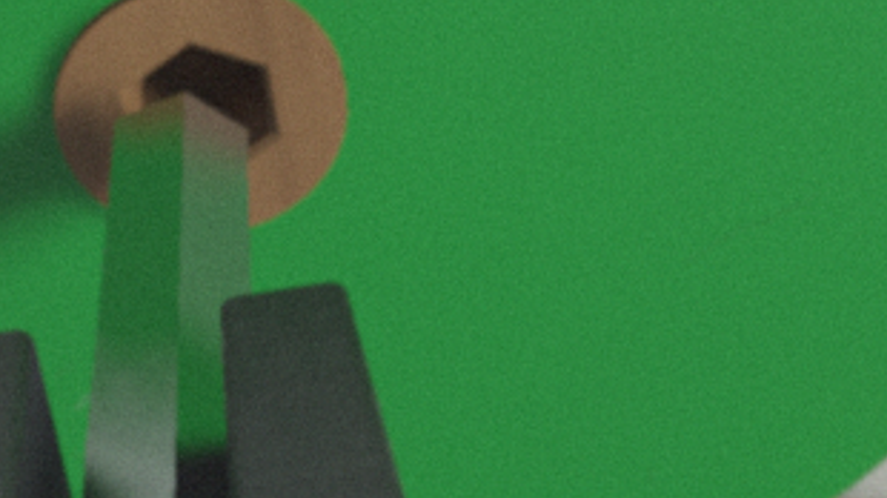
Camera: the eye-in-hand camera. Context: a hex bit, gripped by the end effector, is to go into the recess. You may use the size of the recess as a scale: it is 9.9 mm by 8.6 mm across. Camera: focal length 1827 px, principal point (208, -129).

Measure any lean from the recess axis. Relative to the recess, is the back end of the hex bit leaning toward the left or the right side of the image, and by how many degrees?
Toward the left side, 2 degrees

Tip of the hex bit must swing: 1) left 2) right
1

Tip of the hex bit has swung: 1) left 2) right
2

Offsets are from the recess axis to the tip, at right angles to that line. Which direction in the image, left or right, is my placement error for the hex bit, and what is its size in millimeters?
Left, 1.5 mm

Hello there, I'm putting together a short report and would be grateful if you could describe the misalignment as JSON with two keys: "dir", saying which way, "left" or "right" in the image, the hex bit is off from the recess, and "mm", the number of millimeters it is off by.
{"dir": "left", "mm": 1.5}

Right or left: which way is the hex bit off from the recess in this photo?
It's off to the left.

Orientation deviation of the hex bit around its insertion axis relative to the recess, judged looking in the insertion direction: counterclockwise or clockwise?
clockwise

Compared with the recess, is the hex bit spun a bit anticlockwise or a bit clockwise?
clockwise

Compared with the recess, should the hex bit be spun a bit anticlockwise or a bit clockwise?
anticlockwise
